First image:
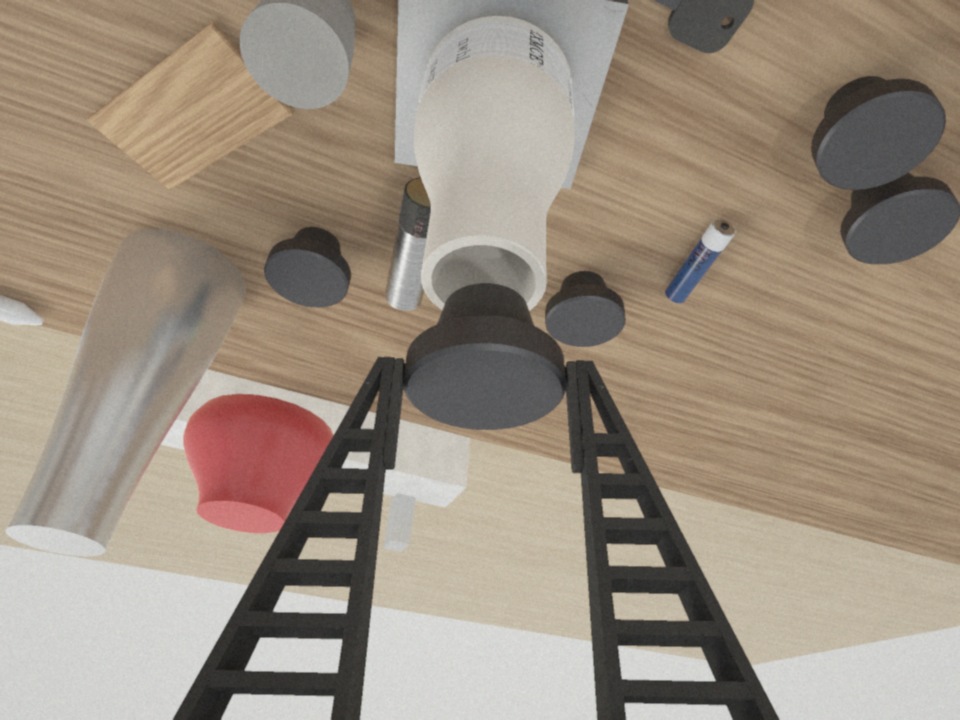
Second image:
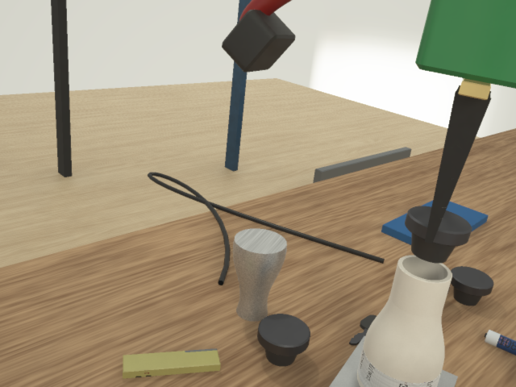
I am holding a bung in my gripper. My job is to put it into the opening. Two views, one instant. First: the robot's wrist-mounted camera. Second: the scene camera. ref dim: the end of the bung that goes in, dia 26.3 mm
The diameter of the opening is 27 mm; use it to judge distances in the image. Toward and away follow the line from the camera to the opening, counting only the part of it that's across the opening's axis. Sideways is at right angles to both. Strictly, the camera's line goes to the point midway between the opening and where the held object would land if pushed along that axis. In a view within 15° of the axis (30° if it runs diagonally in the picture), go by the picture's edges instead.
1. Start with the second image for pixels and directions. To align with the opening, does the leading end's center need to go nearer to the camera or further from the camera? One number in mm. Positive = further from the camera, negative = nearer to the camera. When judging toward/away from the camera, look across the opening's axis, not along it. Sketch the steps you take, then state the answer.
The second image: leading end at [428, 254], opening at [424, 268]
The first image: leading end at [485, 311], opening at [483, 283]
Let g be the gap along the axis, d the offset away from the second image's camera, and s the offset to the right in the second image
s ≈ 0.2 mm
In the second image it looks 8.5 mm out along the axis: 0.89 g + 0.46 d = 8.5
In the first image it looks 1.1 mm across the axis (right is positive): 1.0 d + 0.05 s = 1.1
Solving: g = 9.0 mm, d = 1.1 mm
Answer: -1.1

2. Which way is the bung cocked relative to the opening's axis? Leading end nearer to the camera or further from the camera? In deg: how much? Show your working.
If it were straight, the bung would be seen about 64° from end-on
It's seen about 67° from end-on
Its rear end leans 67 - 64 = 3° further from the camera, so its leading end points nearer to the camera
Answer: 3° nearer

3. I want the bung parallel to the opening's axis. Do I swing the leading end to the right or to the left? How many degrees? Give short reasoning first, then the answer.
Leading end at [428, 254]
10 mm back along its center line: [433, 239]
If it were straight, that would be at [432, 239]
The difference has a component of 0.6 px to the right
At about 1.78 px/mm, that's 0.6 / 1.78 = 0.3 mm
Its rear end leans asin(0.3 / 10) = 2° that way, so its leading end points to the left
Answer: 2° right
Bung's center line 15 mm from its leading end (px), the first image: [485, 361]
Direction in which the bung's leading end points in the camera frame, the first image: [0.02, -0.83, 0.56]
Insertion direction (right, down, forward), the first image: [0.06, -0.81, 0.59]
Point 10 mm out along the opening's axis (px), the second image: [428, 253]
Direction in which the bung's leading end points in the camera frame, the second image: [-0.15, 0.92, 0.35]
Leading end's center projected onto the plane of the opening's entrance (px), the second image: [425, 267]
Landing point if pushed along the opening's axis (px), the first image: [487, 284]

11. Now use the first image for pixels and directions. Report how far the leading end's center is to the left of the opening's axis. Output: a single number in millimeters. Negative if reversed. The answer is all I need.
-1.1

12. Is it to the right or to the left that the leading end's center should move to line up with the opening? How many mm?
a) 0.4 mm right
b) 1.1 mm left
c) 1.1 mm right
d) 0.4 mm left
b
